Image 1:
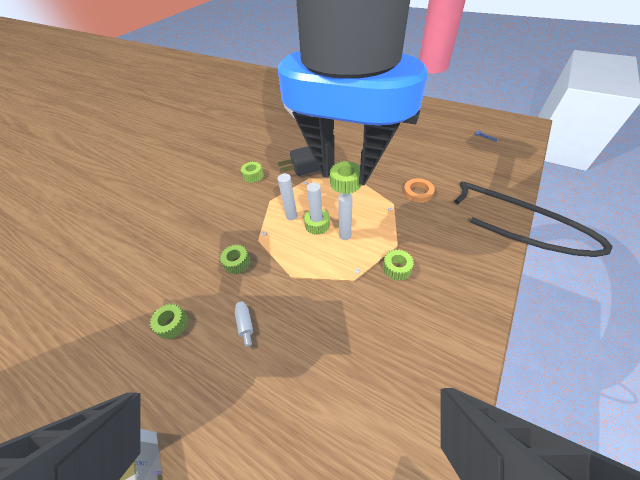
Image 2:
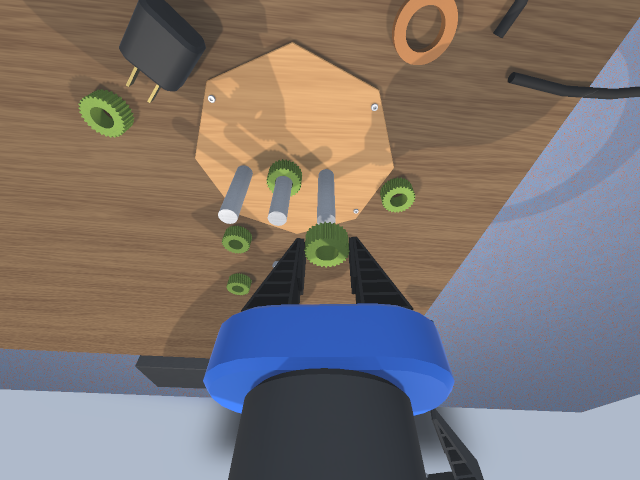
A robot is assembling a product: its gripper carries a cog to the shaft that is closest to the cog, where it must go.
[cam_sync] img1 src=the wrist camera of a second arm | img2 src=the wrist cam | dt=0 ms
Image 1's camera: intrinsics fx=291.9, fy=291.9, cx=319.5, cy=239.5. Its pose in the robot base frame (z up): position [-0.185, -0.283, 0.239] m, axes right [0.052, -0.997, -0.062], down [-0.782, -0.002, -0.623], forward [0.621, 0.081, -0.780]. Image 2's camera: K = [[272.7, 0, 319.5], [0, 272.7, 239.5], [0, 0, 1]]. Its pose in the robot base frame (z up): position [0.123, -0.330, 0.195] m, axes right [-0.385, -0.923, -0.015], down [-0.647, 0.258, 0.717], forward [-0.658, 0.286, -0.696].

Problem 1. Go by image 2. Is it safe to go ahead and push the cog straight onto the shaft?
Yes. It's lined up and straight, so guide it straight on.
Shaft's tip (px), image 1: [345, 196]
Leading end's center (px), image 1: [345, 183]
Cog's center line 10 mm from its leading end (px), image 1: [346, 174]
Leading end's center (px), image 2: [326, 237]
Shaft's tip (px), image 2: [326, 220]
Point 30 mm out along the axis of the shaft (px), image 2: [326, 254]
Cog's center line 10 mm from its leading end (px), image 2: [326, 249]
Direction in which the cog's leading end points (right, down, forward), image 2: [0.01, -0.72, 0.70]
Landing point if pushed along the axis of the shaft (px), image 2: [326, 220]
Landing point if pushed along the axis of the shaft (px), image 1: [345, 197]
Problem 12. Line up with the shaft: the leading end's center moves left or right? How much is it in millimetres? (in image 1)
0 mm
